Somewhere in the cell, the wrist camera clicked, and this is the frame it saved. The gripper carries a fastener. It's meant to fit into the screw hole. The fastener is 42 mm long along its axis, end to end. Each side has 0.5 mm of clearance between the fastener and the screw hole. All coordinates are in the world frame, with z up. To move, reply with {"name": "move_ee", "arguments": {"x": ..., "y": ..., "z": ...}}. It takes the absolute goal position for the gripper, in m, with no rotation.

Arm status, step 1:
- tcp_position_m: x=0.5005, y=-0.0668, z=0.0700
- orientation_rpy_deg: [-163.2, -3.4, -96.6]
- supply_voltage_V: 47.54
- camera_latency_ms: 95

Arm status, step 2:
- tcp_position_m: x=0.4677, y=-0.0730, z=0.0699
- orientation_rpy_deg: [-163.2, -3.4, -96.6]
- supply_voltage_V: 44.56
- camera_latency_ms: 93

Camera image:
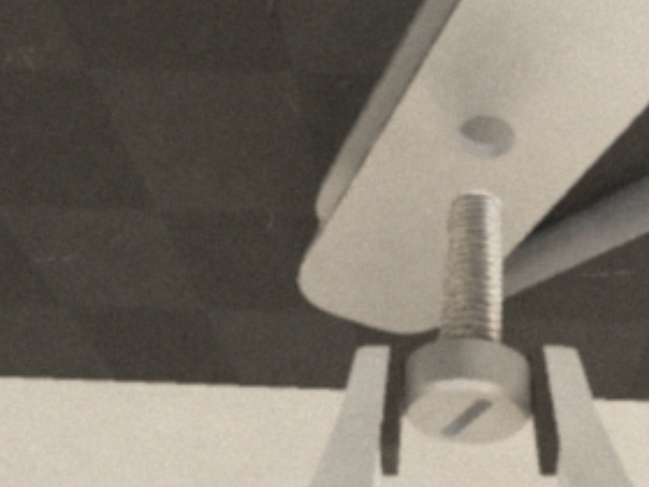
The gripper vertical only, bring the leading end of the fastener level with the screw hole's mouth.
{"name": "move_ee", "arguments": {"x": 0.4677, "y": -0.0730, "z": 0.0593}}

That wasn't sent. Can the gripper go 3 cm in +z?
{"name": "move_ee", "arguments": {"x": 0.4677, "y": -0.0730, "z": 0.0999}}
